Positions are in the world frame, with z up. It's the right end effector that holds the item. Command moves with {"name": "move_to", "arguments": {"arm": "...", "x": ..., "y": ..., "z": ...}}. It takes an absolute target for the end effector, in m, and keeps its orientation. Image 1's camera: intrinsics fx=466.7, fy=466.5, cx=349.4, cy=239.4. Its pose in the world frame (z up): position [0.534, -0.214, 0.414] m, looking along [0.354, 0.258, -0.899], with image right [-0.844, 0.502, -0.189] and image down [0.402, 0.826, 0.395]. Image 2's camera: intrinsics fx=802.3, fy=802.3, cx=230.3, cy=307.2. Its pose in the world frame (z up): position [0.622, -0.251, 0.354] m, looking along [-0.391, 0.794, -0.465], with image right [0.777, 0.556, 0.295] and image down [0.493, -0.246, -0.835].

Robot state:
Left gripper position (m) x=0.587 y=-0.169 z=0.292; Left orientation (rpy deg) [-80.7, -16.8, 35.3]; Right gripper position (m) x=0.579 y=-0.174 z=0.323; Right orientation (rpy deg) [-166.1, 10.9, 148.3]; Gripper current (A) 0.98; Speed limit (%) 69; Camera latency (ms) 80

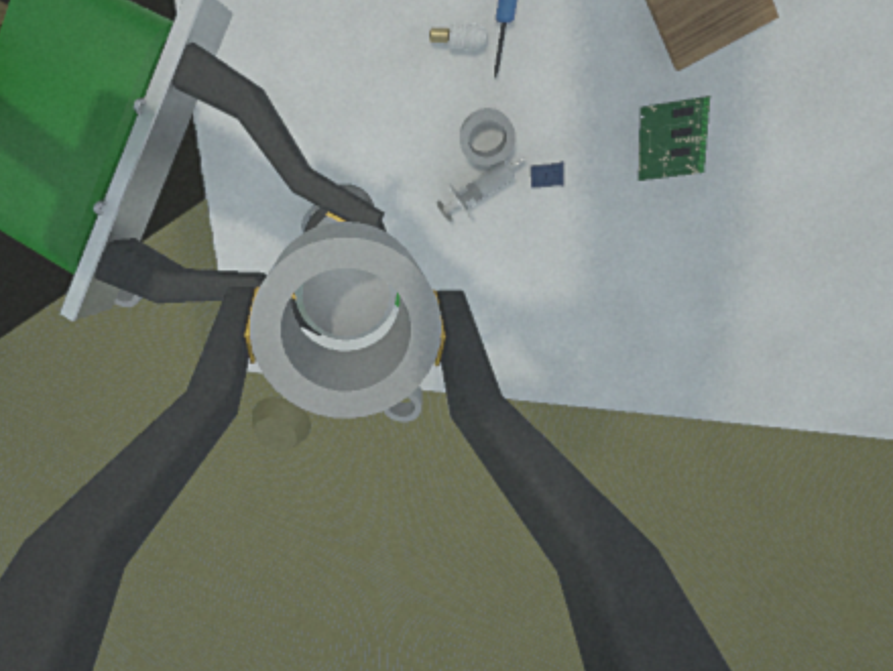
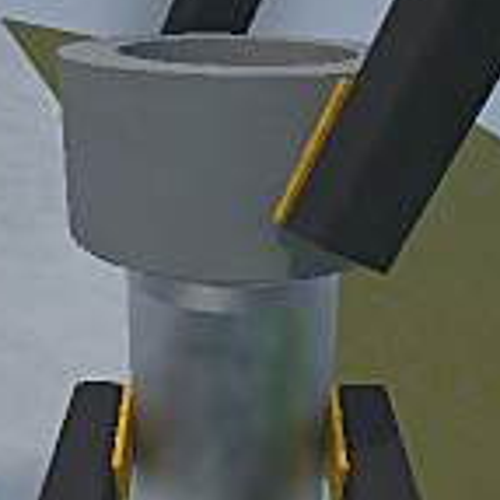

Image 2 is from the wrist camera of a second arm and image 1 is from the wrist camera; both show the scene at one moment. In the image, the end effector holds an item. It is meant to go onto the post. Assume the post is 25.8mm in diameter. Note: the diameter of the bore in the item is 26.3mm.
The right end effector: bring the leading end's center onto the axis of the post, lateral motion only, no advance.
{"name": "move_to", "arguments": {"arm": "right", "x": 0.579, "y": -0.174, "z": 0.323}}
